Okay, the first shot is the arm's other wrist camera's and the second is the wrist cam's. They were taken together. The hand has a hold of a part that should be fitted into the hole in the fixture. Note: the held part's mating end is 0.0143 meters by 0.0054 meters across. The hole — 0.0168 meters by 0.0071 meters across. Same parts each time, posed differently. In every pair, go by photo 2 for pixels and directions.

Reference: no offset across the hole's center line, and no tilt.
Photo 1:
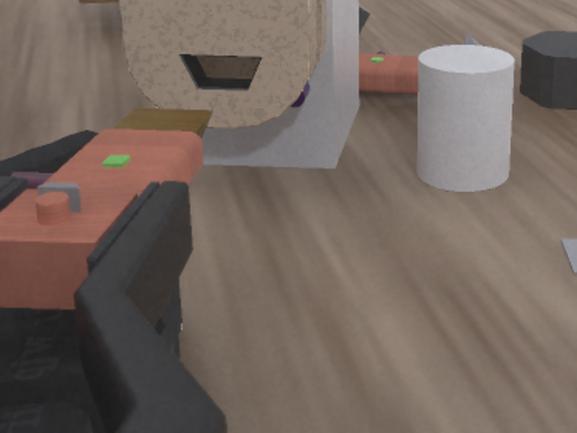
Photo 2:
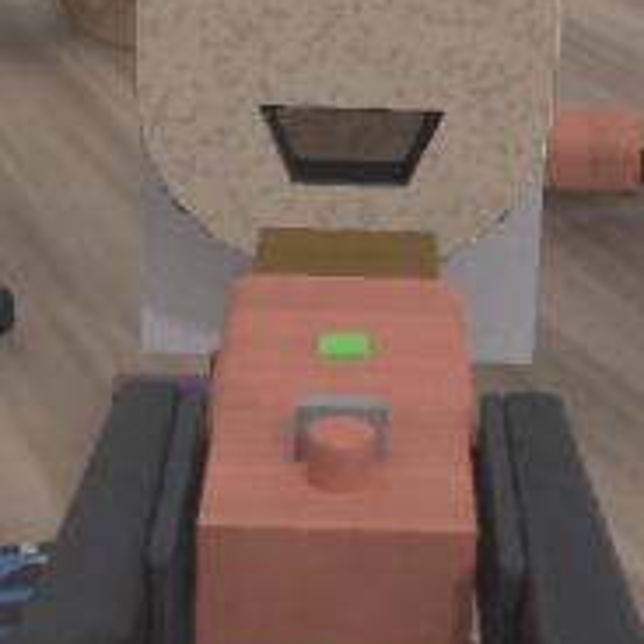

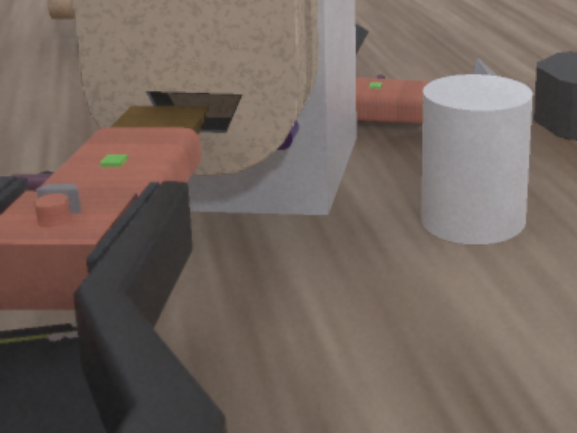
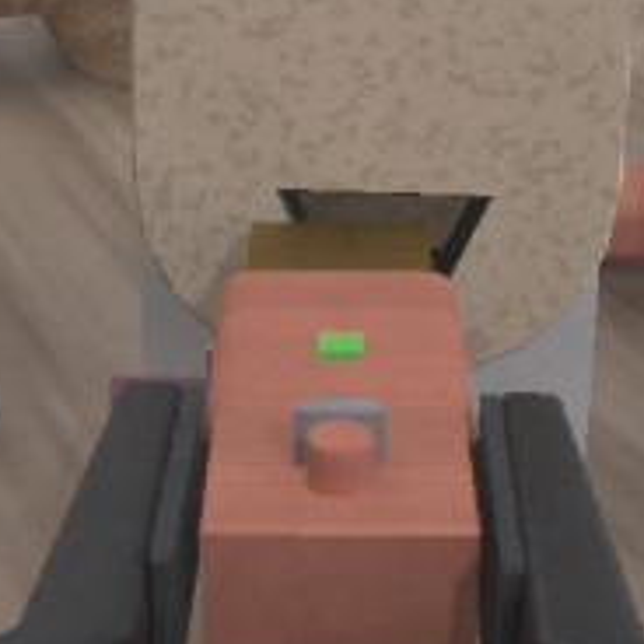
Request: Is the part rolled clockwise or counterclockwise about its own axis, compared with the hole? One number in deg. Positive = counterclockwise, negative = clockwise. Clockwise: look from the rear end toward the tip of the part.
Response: 1

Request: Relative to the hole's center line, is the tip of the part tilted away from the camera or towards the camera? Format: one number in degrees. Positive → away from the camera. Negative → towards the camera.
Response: -1
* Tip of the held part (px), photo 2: x=339, y=251
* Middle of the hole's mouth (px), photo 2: x=383, y=237

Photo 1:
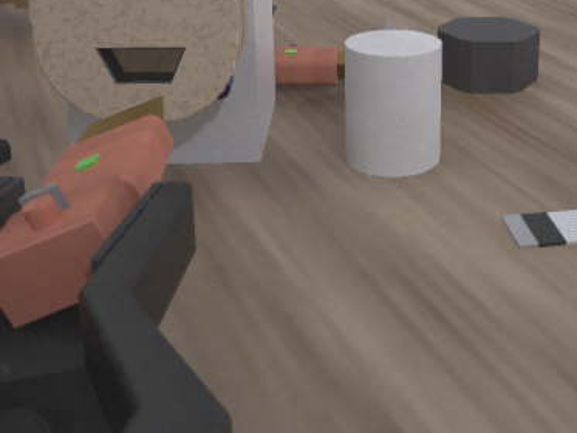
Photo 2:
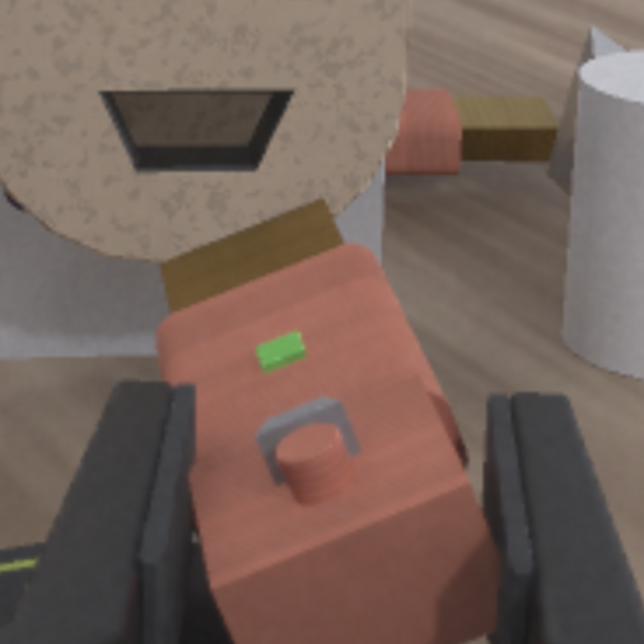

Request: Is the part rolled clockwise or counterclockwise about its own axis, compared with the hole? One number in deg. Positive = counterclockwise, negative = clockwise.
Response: 22

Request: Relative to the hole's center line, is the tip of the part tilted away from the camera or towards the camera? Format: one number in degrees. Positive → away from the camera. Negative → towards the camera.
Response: -1
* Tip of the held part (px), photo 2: x=253, y=257
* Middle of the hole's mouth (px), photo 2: x=197, y=131
